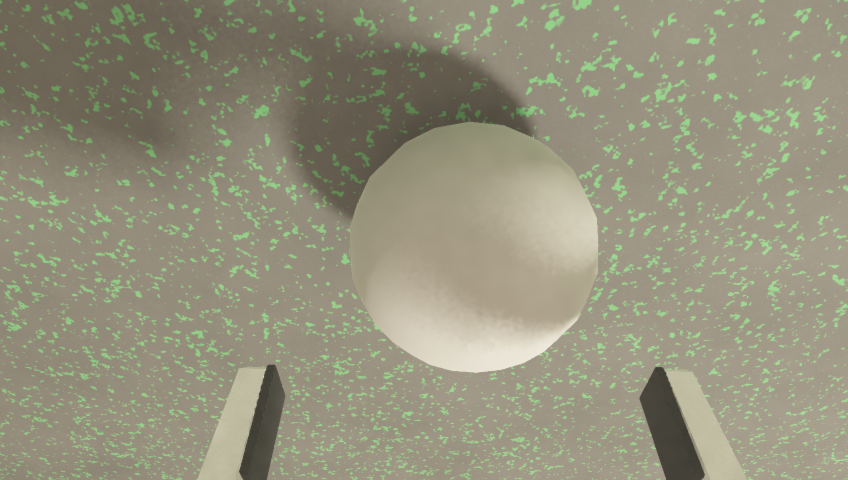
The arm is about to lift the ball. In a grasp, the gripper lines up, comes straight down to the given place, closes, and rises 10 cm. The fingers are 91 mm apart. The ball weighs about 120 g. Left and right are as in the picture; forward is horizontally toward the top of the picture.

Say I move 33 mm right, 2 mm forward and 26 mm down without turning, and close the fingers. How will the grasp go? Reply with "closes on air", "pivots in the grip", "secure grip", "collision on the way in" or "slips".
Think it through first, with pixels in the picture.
Open fingertips: (416, 295) and (737, 297)
Their height above the table: 53 mm
Way in: a finger hits the ball at (413, 333).
Answer: collision on the way in
